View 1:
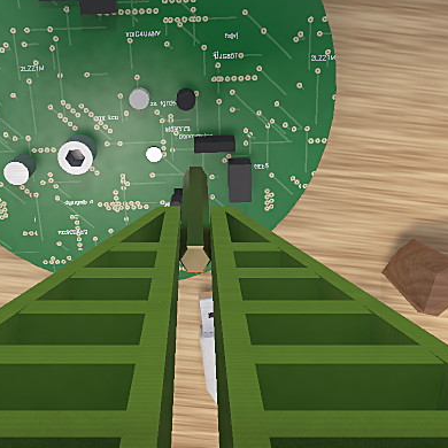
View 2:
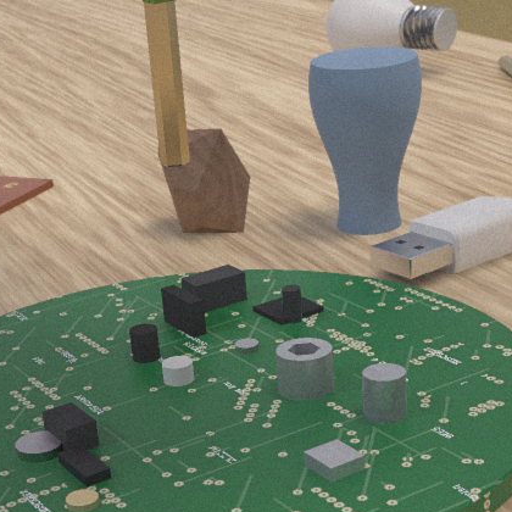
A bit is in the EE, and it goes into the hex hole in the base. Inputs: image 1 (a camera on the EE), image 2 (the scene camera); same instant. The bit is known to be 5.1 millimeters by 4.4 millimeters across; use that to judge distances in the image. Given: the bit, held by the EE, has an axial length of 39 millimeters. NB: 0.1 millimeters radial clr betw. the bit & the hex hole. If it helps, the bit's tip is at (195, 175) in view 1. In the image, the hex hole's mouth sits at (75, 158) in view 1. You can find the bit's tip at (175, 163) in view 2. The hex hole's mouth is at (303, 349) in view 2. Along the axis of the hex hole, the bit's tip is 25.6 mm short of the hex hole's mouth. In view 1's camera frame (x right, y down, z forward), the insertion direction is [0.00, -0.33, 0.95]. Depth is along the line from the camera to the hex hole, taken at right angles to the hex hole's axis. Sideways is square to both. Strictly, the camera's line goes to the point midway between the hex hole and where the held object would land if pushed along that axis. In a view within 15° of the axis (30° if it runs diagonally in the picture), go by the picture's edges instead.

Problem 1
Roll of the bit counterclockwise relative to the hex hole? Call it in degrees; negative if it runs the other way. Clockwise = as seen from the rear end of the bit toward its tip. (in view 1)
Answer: -2
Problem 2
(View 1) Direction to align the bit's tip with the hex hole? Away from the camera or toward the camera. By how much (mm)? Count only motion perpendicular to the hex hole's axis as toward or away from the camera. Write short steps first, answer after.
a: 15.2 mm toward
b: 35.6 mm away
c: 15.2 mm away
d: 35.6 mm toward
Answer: View 1: tip at (195, 175), hex hole at (75, 158)
View 2: tip at (175, 163), hex hole at (303, 349)
Let g be the gap along the axis, d the offset away from view 1's camera, and s the offset to the right in view 1
s ≈ 28.4 mm
In view 1 it looks -11.3 mm out along the axis: 0.36 g + 0.9 d - 0.24 s = -11.3
In view 2 it looks 33.4 mm out along the axis: 0.92 g + 0.08 d + 0.39 s = 33.4
Solving: g = 25.6 mm, d = -15.2 mm
So: c
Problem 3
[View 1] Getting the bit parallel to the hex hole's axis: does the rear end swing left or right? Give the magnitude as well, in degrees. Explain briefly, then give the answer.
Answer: Tip at (195, 175)
30 mm back along its center line: (195, 234)
If it were straight, that would be at (195, 234)
The difference has a component of 0.0 px left
At about 5.91 px/mm, that's 0.0 / 5.91 = 0.0 mm
Its rear end leans asin(0.0 / 30) = 0° that way
So: 0°
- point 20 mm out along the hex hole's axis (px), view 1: (57, 184)
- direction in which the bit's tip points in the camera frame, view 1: [0.00, -0.33, 0.95]
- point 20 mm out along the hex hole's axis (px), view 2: (297, 231)
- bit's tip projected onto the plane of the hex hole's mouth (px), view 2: (189, 301)
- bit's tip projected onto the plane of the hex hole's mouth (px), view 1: (195, 143)
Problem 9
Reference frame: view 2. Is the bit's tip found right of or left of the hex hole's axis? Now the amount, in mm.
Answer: left, 19.1 mm
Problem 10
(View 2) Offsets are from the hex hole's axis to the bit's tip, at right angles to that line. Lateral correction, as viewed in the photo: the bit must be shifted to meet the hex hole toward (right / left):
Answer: Right
